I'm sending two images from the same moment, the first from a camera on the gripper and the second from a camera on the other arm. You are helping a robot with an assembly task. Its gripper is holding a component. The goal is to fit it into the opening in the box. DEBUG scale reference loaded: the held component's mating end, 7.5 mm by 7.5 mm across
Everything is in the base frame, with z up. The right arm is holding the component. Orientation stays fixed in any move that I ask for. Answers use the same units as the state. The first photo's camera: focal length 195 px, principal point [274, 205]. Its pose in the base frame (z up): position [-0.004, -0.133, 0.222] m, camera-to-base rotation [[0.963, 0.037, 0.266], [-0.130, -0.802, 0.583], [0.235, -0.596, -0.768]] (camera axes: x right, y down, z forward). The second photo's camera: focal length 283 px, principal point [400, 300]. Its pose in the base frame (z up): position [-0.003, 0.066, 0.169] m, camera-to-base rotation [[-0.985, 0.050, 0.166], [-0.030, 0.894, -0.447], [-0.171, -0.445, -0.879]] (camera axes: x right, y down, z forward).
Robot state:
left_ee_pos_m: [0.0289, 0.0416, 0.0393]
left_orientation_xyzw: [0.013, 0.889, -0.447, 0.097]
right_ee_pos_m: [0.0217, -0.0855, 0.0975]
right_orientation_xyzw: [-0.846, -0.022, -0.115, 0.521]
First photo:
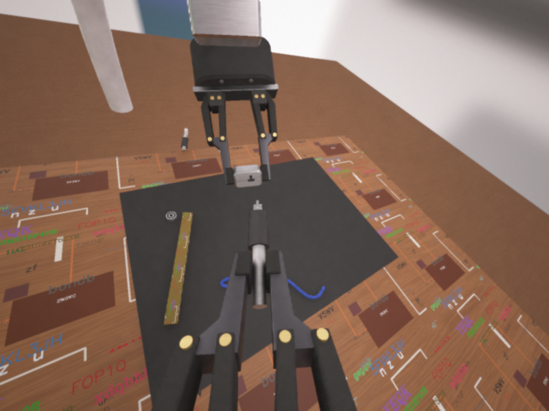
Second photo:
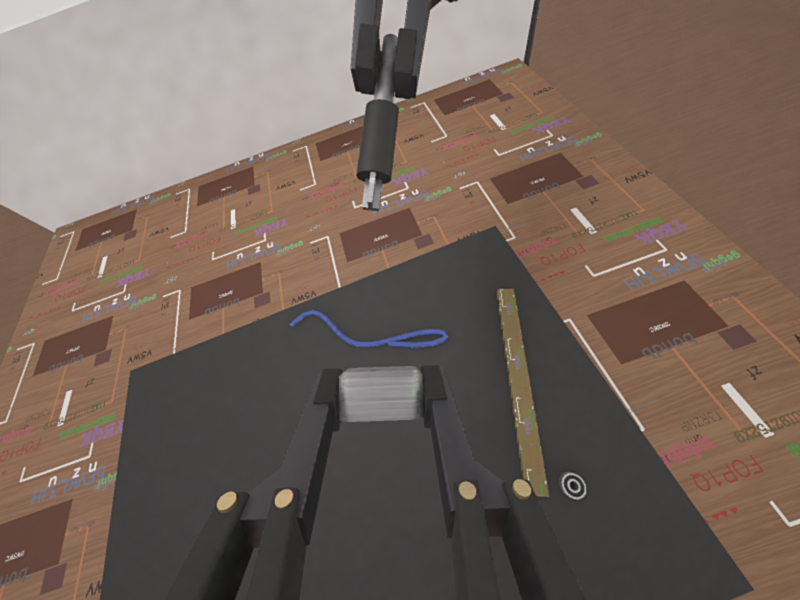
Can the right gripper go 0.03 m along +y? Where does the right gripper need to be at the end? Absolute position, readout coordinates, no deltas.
[0.0217, -0.0555, 0.0975]
